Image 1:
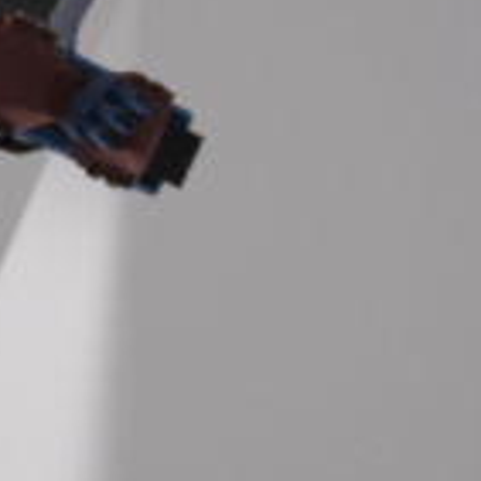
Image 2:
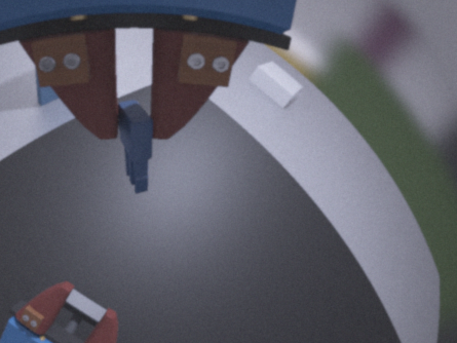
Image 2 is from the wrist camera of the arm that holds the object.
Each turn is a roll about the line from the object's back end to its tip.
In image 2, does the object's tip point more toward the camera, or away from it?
away

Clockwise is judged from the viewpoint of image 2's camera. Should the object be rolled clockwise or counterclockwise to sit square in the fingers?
clockwise

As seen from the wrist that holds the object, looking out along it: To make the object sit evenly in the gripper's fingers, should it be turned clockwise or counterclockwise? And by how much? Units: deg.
19° clockwise

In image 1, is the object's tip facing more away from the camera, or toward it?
toward
